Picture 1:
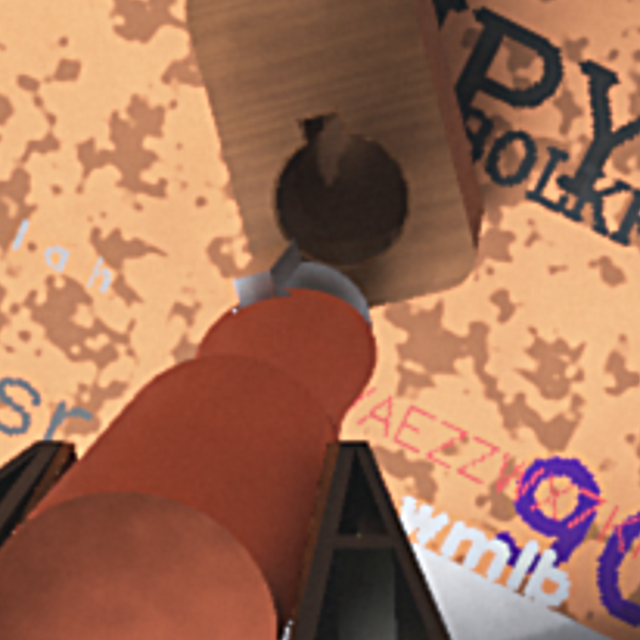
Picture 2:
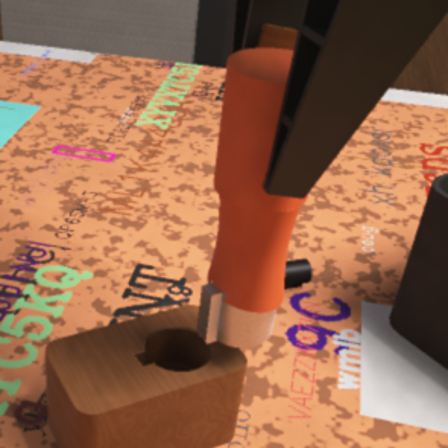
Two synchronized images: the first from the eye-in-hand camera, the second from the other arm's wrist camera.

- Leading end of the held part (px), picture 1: [306, 326]
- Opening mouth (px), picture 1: [341, 200]
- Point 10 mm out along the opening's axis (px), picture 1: [331, 213]
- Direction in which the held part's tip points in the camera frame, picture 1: [0.04, -0.12, 0.99]
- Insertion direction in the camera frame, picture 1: [0.04, -0.12, 0.99]
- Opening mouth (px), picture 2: [177, 347]
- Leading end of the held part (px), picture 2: [238, 327]
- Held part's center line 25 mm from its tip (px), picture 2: [247, 266]
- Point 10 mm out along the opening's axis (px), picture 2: [180, 325]
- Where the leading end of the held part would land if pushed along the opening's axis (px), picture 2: [234, 350]
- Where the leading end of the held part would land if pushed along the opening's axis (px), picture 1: [317, 307]
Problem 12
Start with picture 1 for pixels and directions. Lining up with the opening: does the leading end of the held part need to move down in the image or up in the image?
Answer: Up
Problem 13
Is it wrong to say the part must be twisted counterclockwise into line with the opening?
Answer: Yes
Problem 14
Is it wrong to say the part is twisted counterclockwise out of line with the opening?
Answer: No
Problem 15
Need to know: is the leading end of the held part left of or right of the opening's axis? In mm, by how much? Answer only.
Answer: 4.5 mm left
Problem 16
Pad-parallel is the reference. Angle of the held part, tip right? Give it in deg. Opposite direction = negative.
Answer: 2.4
